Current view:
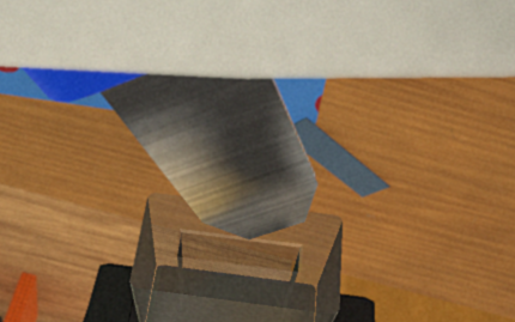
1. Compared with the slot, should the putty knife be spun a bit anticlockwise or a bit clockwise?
clockwise
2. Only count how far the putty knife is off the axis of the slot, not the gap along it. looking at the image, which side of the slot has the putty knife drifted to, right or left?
right
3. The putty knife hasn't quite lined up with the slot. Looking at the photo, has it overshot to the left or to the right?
It has overshot to the right.
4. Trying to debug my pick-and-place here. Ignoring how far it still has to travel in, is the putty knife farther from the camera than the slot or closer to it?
Farther
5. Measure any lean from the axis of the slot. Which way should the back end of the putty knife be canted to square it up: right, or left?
It should be canted right.
